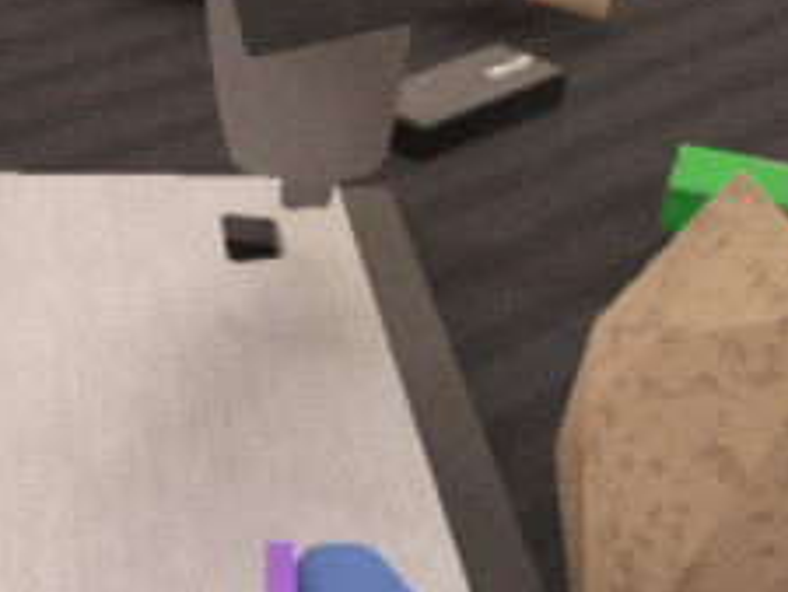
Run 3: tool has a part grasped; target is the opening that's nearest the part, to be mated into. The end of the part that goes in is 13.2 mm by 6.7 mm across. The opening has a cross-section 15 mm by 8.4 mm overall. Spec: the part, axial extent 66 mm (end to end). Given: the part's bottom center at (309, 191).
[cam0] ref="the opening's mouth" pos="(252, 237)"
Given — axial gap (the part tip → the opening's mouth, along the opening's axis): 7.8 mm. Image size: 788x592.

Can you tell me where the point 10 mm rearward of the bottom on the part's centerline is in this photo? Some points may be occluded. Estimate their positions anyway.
(310, 121)
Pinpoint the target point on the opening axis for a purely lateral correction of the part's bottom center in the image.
(255, 186)
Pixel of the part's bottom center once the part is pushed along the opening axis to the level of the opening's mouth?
(305, 242)
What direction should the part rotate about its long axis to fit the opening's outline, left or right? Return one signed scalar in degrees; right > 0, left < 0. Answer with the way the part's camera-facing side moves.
+13
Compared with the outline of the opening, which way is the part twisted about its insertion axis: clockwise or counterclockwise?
It's twisted clockwise.
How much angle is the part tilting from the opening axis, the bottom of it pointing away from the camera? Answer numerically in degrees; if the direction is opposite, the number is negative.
0
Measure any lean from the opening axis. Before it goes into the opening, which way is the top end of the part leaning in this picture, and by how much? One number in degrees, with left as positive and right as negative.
4°
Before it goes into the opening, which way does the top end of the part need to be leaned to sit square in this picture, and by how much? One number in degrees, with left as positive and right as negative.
-4°
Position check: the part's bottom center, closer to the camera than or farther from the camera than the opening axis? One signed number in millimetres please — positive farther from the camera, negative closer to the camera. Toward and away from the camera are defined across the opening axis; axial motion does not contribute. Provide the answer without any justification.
0
